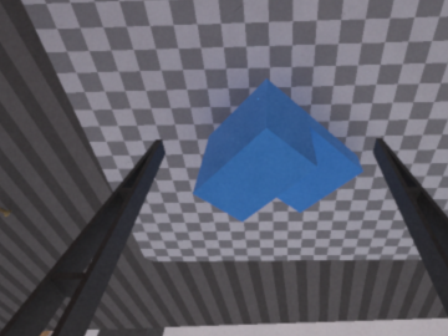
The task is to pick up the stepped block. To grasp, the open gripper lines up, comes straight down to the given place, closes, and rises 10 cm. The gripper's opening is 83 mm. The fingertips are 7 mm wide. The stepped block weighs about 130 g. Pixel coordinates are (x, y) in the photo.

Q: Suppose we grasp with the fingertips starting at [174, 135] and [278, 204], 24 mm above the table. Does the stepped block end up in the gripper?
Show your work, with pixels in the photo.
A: Way in: clear.
The fingers overlap it by 27 mm from their tips.
Width at the pads: 33 mm
Once gripped, the pads press on it head-on.
Weight: about 130 g
Center of mass: [272, 155], 29 mm horizontally from the middle of where it's gripped
The pads can hold that.
Answer: Yes.
